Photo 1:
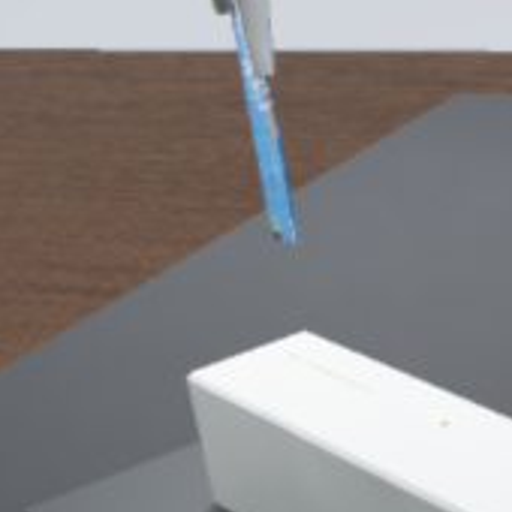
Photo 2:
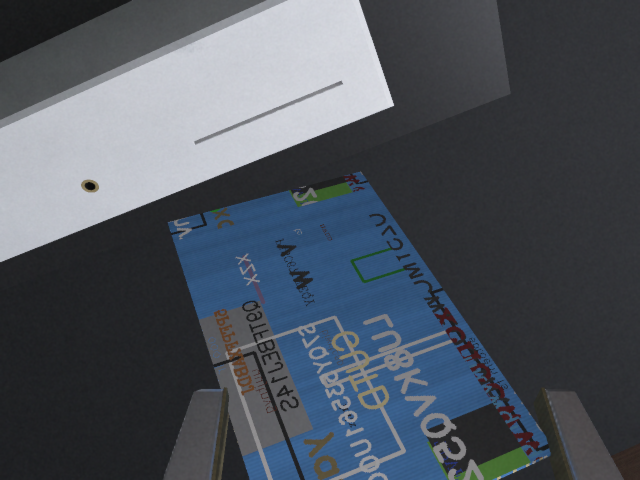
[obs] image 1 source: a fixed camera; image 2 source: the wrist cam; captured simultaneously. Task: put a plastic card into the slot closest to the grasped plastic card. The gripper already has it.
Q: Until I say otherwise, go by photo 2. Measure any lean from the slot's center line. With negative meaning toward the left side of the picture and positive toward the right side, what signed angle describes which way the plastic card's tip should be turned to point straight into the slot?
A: +15°
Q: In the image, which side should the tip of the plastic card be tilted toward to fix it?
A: Right
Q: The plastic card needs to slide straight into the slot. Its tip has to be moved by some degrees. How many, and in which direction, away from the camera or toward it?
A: 2 degrees, away from the camera.
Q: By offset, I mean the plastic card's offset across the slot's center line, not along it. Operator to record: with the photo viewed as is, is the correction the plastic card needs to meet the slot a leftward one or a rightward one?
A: Rightward
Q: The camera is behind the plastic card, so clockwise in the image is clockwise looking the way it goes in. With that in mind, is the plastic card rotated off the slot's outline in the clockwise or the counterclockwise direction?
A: It's rotated off in the clockwise direction.
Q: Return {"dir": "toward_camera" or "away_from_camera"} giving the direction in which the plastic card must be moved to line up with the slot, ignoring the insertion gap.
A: {"dir": "away_from_camera"}
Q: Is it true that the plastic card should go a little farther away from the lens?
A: Yes
